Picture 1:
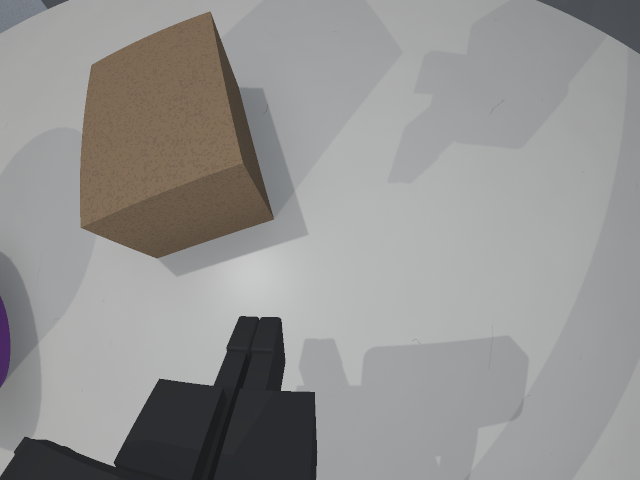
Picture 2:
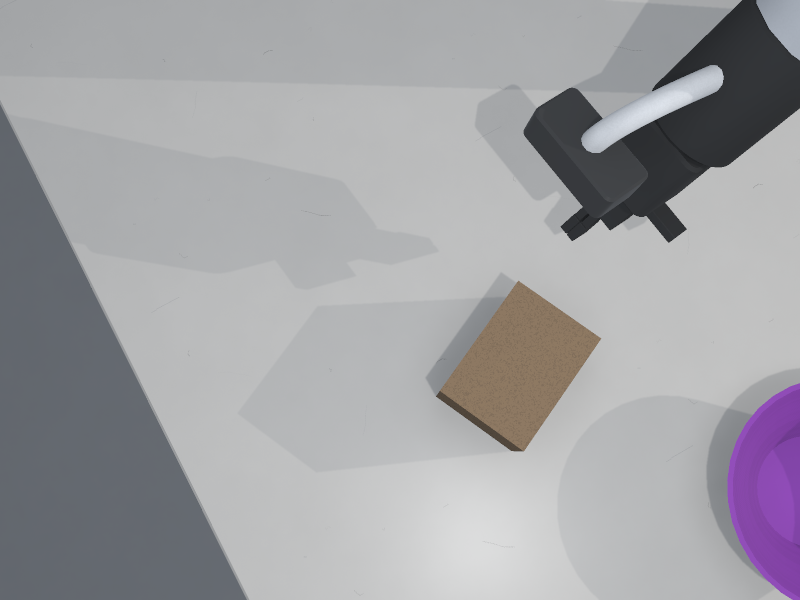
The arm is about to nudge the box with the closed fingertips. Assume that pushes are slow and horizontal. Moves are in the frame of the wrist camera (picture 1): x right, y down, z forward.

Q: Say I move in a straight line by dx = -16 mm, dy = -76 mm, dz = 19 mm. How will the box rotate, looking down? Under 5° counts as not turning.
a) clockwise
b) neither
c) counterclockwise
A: c

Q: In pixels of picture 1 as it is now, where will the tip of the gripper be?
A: (230, 118)

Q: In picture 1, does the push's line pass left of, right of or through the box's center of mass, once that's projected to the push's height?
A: Right of it

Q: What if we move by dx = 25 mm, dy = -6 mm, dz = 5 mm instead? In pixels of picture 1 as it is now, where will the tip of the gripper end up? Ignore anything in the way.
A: (344, 319)

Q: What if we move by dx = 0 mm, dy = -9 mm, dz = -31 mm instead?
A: (236, 343)

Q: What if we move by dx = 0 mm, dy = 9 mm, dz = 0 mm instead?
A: (264, 366)
